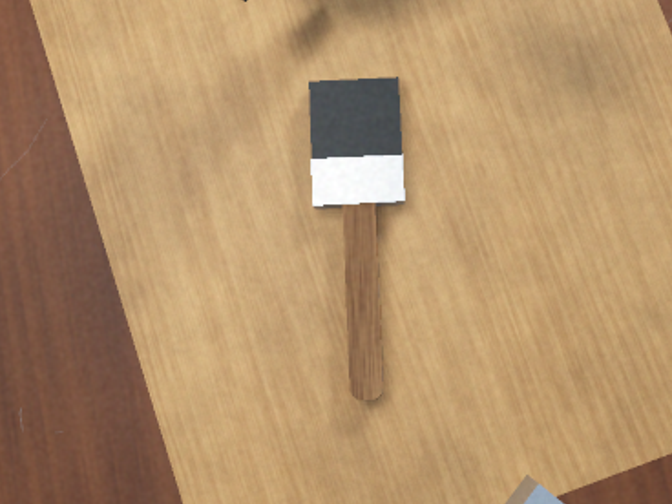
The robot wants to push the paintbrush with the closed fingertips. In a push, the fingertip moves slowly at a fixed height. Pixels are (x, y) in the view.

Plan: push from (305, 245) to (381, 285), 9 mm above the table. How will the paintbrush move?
It slides, and turns counterclockwise by about 20° (seen from above).
